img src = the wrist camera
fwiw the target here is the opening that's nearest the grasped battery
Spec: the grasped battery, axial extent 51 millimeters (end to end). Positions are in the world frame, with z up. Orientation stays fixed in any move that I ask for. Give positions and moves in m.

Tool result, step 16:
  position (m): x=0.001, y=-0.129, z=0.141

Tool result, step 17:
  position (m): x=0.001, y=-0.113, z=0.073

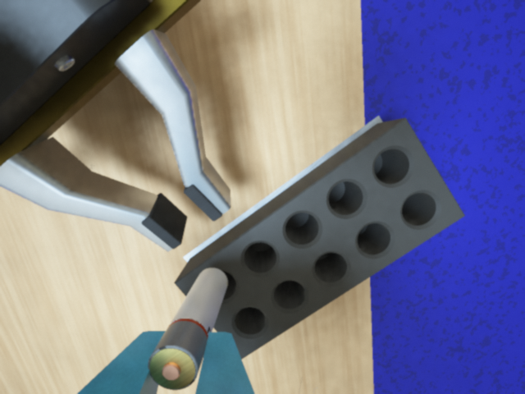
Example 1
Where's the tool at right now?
x=0.001, y=-0.113, z=0.073
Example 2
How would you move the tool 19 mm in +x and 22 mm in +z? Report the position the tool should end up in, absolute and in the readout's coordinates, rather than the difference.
x=0.020, y=-0.113, z=0.095
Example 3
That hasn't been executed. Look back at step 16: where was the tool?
x=0.001, y=-0.129, z=0.141
